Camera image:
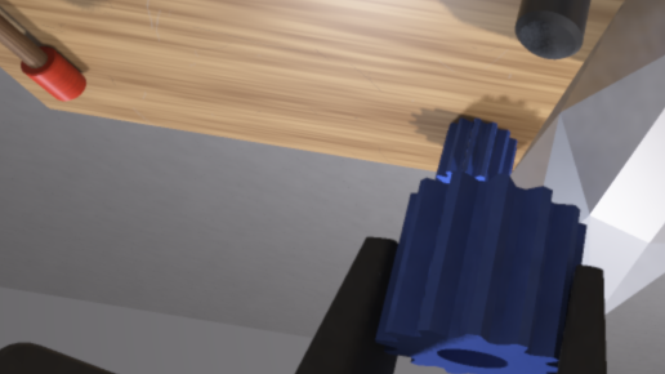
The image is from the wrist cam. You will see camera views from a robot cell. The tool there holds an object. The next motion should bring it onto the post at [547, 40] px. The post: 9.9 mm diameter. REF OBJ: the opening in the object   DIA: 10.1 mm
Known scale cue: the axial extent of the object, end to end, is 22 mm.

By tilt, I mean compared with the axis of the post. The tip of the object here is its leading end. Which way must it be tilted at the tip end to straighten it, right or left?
right

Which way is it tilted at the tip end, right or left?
left

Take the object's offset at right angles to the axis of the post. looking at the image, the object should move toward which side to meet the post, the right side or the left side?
the right side

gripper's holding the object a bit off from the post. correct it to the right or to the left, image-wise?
to the right

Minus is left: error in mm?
-1 mm

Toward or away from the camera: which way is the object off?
Away from the camera

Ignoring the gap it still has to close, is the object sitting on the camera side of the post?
No

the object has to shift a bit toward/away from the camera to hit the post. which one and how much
toward, 15 mm
